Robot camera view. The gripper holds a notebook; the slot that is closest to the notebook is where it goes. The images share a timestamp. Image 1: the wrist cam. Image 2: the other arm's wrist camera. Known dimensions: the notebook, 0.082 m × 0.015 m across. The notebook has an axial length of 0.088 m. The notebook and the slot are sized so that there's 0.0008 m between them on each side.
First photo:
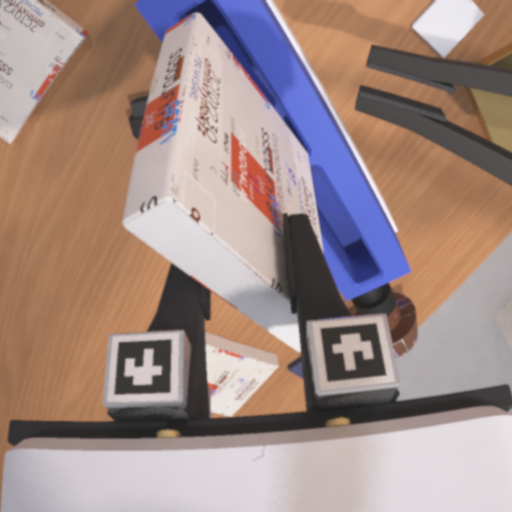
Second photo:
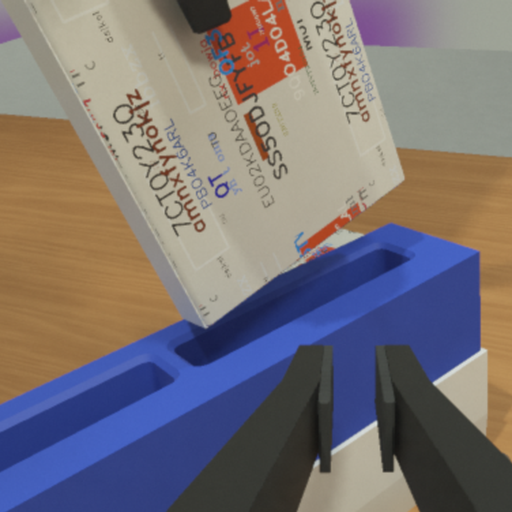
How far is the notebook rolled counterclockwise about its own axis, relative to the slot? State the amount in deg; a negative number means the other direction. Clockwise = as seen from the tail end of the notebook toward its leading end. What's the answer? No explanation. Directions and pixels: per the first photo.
1.3
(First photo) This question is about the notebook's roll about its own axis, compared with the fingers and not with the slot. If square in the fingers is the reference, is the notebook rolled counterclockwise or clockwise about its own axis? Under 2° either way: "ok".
counterclockwise
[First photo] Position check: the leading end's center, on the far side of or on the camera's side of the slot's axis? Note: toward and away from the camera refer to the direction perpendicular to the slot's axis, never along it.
camera's side
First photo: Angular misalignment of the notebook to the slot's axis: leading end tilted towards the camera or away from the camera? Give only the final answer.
towards
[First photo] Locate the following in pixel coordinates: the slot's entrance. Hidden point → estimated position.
(246, 90)
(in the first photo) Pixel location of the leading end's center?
(243, 98)
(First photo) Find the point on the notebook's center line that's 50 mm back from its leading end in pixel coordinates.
(245, 190)
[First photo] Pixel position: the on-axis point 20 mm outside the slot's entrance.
(247, 108)
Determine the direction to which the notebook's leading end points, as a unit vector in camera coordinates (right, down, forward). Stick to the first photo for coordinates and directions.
[-0.10, -0.82, 0.57]
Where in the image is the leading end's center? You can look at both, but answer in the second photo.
(301, 243)
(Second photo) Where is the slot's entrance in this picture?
(301, 296)
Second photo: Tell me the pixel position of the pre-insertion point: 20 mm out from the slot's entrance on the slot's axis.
(291, 236)
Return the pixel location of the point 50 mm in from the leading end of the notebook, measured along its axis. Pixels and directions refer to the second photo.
(232, 80)
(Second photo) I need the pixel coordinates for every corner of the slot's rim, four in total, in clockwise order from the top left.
(168, 344), (379, 242), (414, 254), (198, 365)
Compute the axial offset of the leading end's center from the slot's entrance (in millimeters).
17 mm
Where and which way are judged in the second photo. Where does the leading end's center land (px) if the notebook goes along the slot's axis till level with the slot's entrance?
(309, 292)
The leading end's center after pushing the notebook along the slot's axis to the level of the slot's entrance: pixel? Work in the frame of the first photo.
(243, 84)
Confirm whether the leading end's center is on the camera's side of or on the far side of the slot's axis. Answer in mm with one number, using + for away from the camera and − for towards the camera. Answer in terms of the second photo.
1
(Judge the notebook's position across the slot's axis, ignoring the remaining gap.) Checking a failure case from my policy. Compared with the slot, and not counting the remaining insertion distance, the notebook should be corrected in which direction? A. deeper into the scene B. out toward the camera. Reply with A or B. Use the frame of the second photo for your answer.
B
